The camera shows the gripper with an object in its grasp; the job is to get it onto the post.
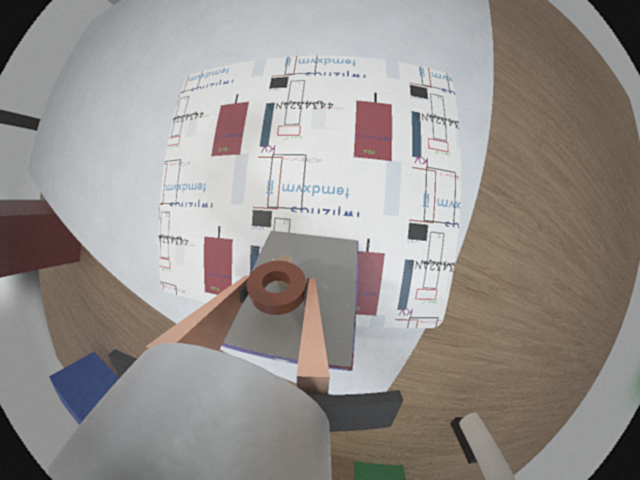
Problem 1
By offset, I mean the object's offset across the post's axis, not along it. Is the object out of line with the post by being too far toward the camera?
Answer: Yes

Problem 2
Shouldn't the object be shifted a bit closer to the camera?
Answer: No

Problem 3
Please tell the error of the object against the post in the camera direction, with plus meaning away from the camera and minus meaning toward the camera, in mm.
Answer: -34 mm

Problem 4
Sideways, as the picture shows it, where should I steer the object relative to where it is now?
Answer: Further right
